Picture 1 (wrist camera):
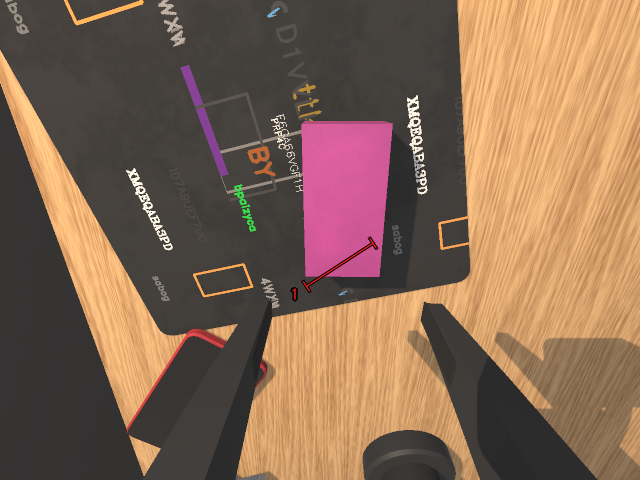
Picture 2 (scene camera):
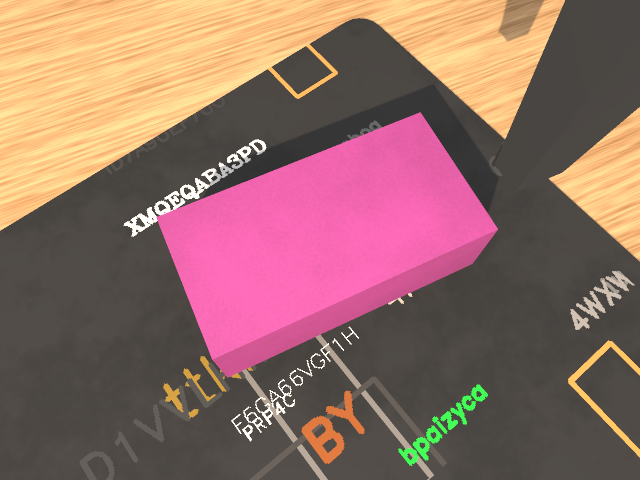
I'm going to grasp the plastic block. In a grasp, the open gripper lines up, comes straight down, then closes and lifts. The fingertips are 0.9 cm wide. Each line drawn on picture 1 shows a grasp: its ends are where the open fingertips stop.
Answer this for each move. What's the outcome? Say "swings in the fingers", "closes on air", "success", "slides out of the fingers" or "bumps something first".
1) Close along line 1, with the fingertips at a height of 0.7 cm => bumps something first
